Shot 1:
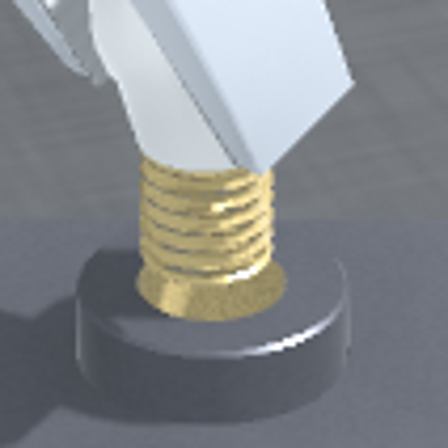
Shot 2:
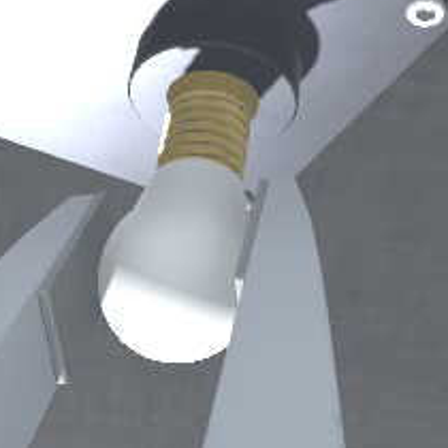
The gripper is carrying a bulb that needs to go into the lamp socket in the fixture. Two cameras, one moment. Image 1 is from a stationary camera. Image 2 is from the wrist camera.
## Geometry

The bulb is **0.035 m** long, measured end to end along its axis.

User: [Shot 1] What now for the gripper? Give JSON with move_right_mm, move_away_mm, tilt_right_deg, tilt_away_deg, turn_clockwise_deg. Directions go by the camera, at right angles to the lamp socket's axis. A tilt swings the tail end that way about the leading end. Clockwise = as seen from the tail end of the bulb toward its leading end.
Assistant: {"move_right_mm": 0.5, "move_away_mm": 0.4, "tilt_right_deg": 0, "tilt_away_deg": 0, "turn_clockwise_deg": 0}
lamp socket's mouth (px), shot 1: (211, 281)
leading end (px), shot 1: (206, 256)
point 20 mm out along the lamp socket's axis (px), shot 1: (211, 85)
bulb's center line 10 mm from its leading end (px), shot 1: (205, 158)
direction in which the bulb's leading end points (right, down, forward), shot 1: [0.03, 0.89, 0.46]
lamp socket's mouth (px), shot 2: (213, 101)
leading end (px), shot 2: (209, 114)
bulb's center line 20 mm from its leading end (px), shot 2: (188, 239)
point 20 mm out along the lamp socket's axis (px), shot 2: (192, 222)
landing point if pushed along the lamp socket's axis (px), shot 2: (212, 98)
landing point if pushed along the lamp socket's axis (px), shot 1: (206, 283)
